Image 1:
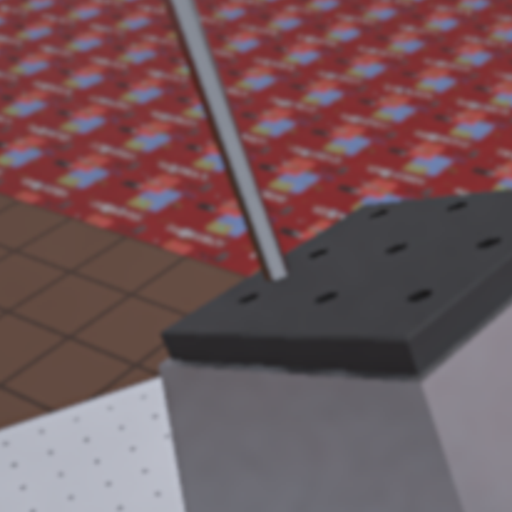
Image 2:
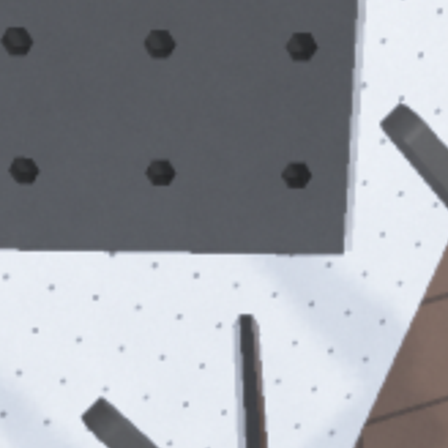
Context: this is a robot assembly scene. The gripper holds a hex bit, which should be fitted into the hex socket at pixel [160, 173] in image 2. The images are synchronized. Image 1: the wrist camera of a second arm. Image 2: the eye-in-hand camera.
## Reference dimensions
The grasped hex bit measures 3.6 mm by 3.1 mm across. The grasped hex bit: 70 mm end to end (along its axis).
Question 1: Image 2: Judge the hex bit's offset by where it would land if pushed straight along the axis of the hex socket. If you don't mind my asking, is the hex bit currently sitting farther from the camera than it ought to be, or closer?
farther
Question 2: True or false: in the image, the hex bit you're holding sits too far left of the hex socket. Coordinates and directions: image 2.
False
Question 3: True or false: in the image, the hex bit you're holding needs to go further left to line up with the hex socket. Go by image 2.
True
